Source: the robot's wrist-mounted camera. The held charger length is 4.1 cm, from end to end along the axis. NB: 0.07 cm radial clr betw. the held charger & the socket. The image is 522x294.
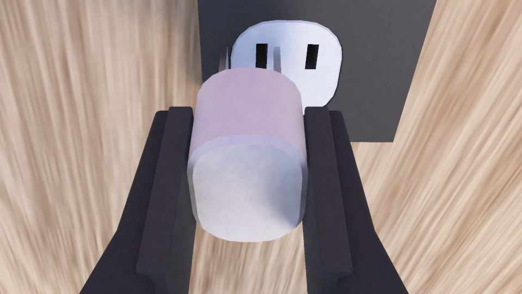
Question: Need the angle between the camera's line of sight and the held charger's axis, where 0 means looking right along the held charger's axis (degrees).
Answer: 36
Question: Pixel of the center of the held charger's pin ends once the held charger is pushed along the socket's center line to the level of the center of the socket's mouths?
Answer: [250, 68]
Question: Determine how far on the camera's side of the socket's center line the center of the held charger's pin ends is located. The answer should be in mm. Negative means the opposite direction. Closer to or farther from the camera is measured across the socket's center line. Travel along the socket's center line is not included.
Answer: +2.1
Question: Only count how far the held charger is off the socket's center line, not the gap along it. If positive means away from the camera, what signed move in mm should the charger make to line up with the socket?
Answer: +2.1 mm
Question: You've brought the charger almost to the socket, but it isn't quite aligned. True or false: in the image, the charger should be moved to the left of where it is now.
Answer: False
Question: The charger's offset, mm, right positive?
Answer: -8.8 mm
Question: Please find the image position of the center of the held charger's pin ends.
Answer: [251, 73]
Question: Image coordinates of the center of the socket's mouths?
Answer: [285, 73]
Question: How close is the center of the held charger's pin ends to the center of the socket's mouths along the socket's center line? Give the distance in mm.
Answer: 2.2 mm
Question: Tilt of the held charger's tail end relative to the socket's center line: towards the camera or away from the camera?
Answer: Towards
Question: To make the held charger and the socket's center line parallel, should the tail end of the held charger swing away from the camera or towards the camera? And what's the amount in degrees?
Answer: 2° away
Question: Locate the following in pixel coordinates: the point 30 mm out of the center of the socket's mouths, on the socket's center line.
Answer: [293, 157]
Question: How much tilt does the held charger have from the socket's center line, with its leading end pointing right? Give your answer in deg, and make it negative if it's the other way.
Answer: +1
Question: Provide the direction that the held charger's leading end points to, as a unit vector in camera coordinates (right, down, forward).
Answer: [0.00, -0.69, 0.72]
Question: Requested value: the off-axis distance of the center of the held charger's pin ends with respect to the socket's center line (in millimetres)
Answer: 9.0
